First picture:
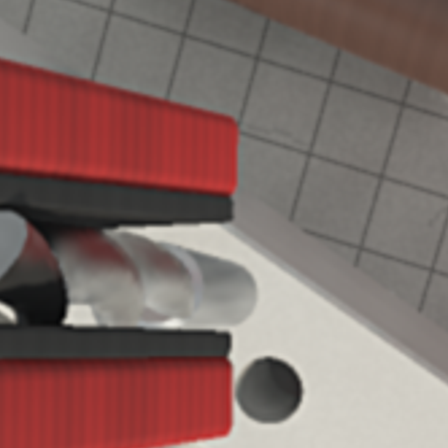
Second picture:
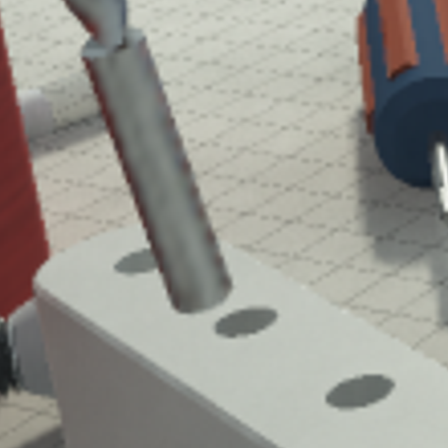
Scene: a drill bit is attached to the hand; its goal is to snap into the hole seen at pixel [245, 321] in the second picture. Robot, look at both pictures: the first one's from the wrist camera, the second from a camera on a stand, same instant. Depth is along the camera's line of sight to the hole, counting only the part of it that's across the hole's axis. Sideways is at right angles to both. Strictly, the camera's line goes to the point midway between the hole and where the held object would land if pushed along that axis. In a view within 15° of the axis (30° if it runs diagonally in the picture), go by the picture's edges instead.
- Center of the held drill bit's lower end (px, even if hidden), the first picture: (224, 294)
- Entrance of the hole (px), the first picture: (268, 390)
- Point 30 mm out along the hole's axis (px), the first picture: (204, 439)
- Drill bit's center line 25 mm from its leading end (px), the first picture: (182, 289)
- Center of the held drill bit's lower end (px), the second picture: (204, 300)
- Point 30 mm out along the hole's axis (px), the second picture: (205, 108)
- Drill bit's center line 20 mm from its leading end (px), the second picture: (154, 161)
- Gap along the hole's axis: 9.5 mm
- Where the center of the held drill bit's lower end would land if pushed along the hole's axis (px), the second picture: (218, 369)
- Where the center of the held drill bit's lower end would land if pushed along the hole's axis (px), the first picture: (243, 287)
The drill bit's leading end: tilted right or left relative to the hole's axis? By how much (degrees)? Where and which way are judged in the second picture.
7 degrees right
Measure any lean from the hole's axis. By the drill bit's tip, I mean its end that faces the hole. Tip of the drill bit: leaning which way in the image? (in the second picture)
Right
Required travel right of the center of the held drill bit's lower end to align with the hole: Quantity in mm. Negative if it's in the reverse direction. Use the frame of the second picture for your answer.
+4.4
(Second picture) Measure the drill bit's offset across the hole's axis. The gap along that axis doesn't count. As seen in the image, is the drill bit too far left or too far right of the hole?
Too far left
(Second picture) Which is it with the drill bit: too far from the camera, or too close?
Too close to the camera, 11.8 mm.
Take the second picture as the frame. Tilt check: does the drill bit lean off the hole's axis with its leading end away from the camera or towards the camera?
Away
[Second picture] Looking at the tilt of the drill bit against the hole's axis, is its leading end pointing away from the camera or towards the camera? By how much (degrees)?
2 degrees away
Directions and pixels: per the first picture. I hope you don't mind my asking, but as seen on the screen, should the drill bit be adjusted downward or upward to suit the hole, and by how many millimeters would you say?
Downward, 12.3 mm
